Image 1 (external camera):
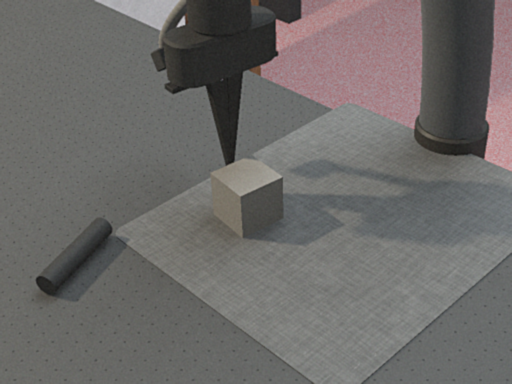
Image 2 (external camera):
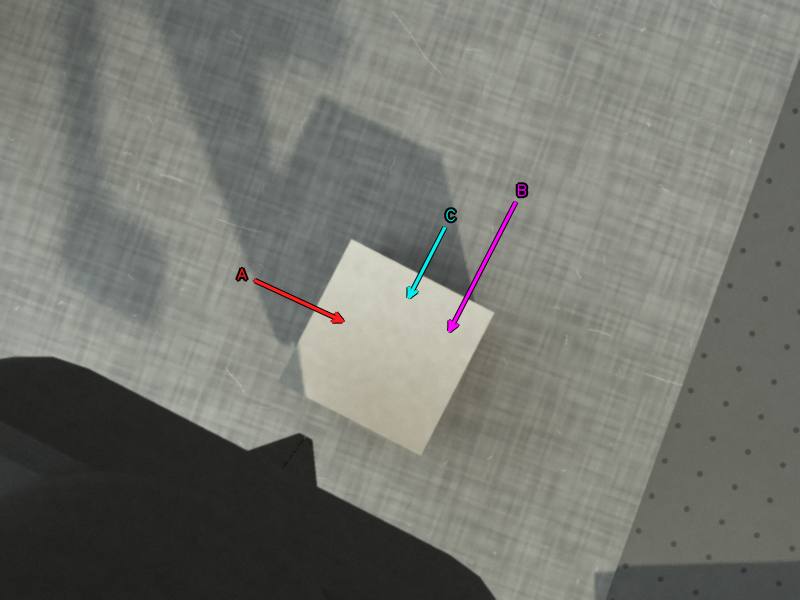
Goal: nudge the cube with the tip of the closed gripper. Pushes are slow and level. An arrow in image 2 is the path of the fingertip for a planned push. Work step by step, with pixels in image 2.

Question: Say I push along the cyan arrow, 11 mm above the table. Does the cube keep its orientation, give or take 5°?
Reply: Center of mass: [387, 342]
Path: [444, 228] to [409, 296]
Looking along the push, its line passes 1 mm right of the center of mass.
That leaves almost no lever to turn it.
Answer: Yes.
